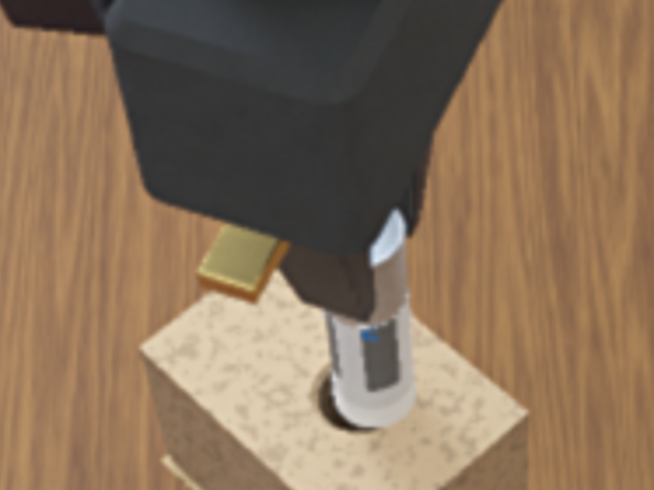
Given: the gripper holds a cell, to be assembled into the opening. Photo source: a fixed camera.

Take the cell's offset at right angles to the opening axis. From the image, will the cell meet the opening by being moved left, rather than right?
Yes
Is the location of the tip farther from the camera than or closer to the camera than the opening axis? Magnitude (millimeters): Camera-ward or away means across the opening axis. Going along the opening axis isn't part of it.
closer, 2.4 mm
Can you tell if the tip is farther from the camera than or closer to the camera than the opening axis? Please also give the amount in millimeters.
closer, 2.4 mm
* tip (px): (375, 393)
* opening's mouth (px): (357, 393)
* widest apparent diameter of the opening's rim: 83 px
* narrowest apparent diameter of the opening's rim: 69 px
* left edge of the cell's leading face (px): (335, 398)
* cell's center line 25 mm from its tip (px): (369, 339)
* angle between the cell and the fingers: 0°
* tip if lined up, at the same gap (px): (357, 388)
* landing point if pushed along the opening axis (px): (376, 399)
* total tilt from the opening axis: 0°
